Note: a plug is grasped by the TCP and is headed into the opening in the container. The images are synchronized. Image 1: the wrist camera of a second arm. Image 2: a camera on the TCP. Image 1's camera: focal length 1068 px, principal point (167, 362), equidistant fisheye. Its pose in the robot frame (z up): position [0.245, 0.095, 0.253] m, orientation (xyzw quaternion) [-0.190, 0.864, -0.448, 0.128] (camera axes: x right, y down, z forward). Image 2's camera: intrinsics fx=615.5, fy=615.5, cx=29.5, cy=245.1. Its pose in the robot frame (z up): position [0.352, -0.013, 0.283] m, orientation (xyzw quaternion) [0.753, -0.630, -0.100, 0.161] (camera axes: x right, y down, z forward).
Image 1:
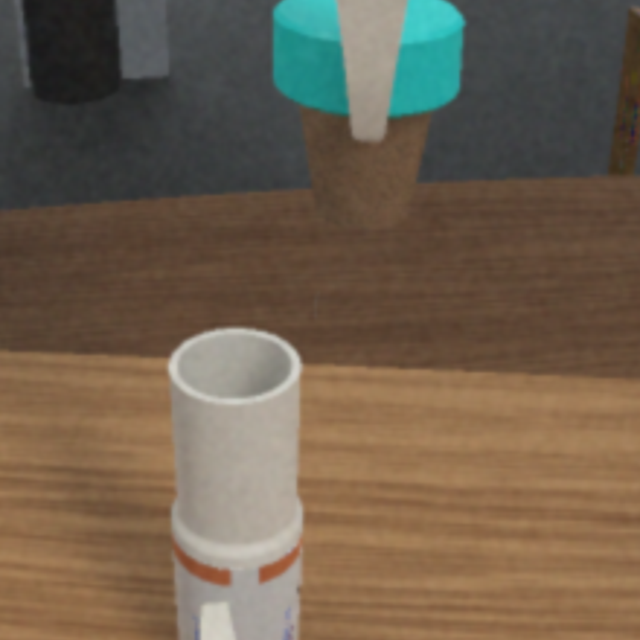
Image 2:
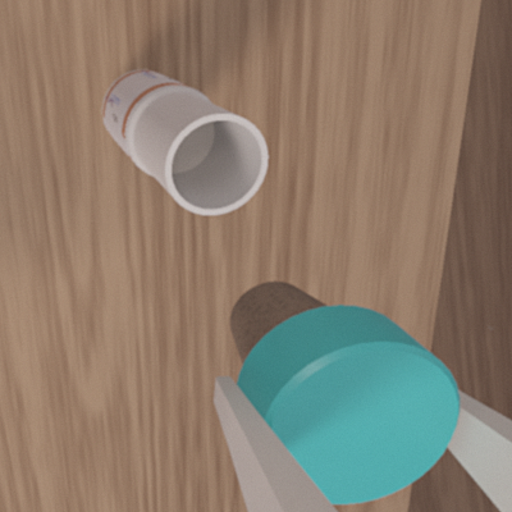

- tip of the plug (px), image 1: (361, 207)
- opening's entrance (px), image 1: (234, 364)
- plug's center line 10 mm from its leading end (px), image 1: (363, 161)
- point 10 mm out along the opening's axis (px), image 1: (234, 325)
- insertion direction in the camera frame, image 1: [0.05, 0.82, 0.57]
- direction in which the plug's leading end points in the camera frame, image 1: [0.05, 0.81, 0.58]
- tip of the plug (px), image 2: (269, 317)
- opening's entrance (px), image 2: (216, 166)
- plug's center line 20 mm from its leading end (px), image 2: (308, 365)
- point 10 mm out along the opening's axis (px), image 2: (229, 175)
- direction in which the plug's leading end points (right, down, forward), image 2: [-0.03, -0.37, 0.93]
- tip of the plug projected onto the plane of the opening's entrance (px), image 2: (213, 252)
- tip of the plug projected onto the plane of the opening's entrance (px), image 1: (353, 373)
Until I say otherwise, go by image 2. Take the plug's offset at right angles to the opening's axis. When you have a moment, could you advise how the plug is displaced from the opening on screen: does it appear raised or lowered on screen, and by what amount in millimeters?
Lowered, 25.8 mm
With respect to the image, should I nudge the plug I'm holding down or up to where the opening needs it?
up
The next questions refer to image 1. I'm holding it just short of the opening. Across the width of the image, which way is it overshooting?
To the right.
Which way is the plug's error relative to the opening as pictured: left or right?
Right
